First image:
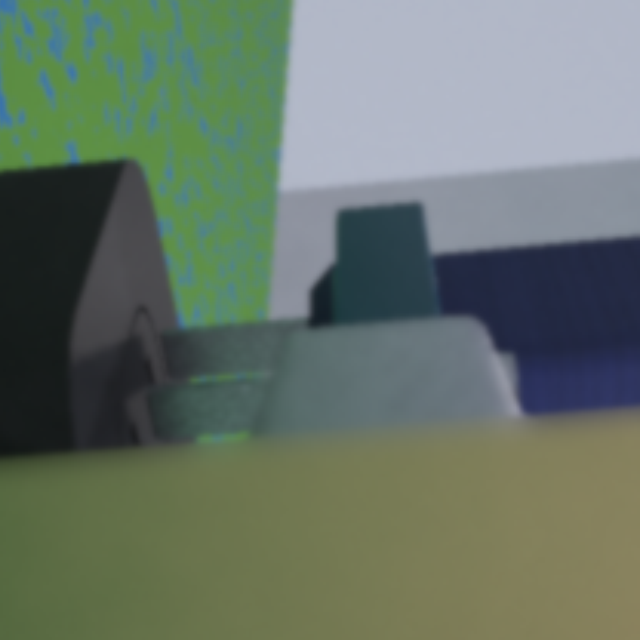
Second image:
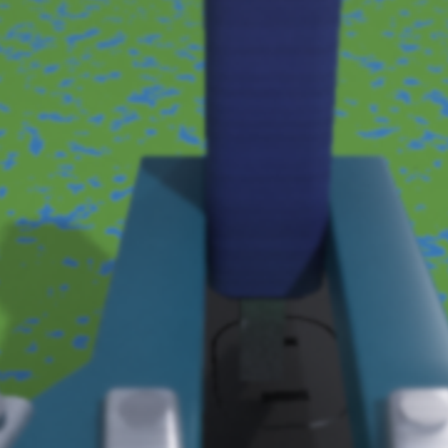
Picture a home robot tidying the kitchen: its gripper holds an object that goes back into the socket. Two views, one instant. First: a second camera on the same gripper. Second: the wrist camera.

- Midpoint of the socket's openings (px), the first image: (146, 416)
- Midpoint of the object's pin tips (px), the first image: (157, 382)
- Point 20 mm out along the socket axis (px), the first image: (317, 401)
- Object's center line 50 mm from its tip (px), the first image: (591, 346)
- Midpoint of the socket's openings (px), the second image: (280, 368)
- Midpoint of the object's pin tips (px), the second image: (259, 351)
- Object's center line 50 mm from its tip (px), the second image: (267, 52)
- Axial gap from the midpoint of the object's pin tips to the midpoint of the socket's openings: 2 mm
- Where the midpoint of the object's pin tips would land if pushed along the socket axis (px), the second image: (259, 360)
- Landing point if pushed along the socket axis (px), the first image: (143, 384)
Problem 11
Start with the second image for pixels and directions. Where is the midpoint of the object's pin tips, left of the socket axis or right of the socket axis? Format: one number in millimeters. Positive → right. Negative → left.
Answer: -3
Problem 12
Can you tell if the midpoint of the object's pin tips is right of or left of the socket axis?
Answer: Left
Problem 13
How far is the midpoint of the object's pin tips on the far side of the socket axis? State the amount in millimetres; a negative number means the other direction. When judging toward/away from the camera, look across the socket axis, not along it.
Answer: 2
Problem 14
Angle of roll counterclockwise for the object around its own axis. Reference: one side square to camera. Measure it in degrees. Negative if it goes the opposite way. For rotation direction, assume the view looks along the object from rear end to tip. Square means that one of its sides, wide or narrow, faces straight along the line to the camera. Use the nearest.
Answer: 3
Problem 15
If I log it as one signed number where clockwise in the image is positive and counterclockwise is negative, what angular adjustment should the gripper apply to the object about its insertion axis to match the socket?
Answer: -4°
